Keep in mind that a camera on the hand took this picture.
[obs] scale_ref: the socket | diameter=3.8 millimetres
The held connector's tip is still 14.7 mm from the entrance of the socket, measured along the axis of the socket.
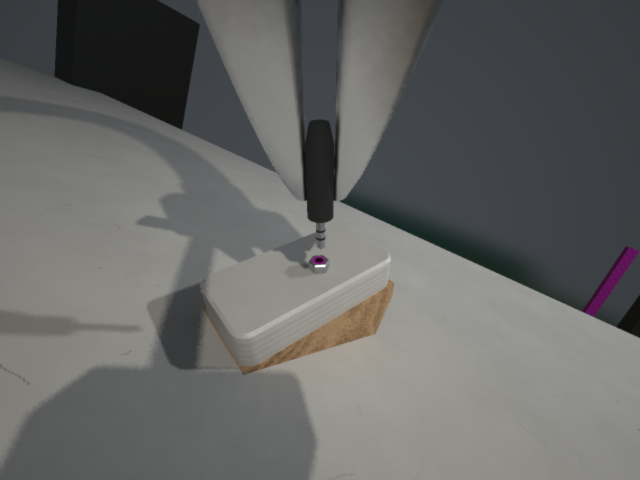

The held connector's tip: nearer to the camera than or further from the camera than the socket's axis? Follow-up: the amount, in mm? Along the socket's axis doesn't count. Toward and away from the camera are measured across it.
nearer, 11 mm

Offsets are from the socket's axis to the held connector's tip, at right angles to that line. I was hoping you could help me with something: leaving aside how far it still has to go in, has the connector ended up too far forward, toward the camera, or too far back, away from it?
forward
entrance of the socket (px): [319, 260]
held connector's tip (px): [320, 246]
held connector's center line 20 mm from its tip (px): [320, 201]
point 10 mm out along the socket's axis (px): [319, 241]
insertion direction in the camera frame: [0.00, 0.84, 0.54]
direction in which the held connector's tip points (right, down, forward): [0.01, 0.82, 0.58]
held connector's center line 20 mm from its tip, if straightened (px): [320, 200]
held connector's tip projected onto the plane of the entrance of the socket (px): [320, 276]
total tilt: 2.7°
